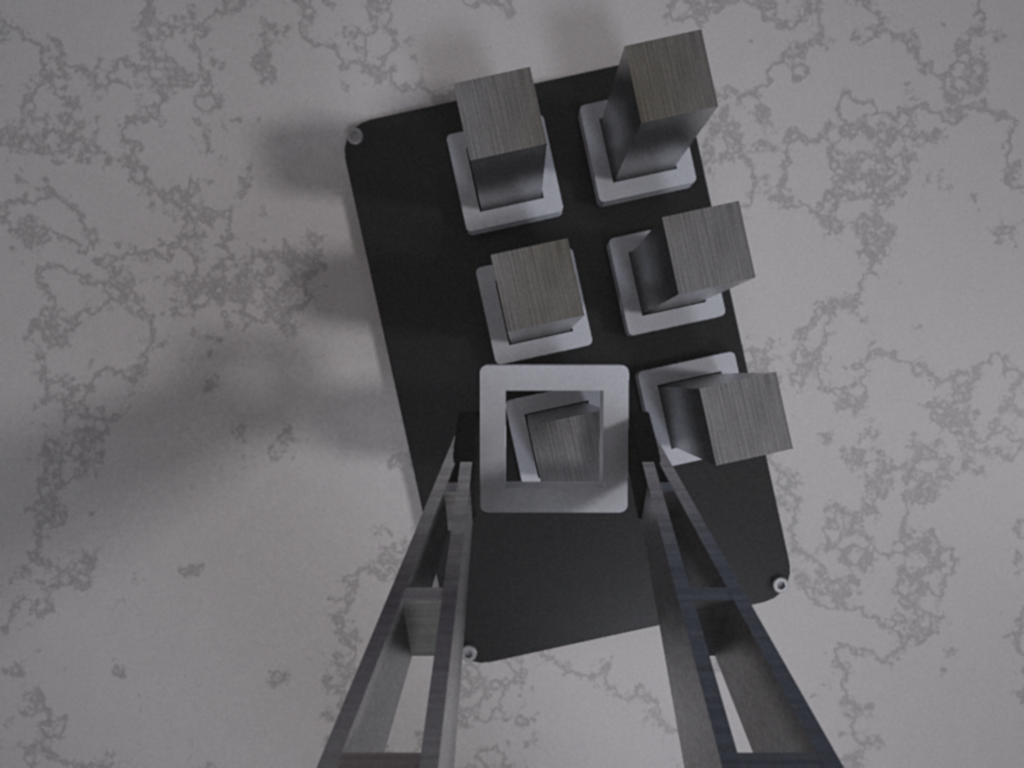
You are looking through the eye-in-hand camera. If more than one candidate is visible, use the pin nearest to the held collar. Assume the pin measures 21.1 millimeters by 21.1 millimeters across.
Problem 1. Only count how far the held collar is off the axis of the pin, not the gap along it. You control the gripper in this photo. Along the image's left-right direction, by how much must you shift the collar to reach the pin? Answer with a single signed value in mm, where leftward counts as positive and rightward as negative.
-6.8 mm
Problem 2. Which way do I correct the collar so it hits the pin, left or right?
right
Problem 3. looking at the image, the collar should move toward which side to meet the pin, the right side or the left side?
the right side
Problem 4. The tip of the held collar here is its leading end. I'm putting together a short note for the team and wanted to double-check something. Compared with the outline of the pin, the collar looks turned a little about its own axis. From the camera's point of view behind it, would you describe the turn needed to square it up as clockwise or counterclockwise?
Counterclockwise
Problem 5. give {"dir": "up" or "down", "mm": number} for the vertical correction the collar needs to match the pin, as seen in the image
{"dir": "down", "mm": 7.2}
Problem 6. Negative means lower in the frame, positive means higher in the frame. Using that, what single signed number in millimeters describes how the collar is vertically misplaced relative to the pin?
+7.2 mm
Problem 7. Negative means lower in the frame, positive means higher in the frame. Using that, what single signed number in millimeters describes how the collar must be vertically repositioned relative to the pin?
-7.2 mm
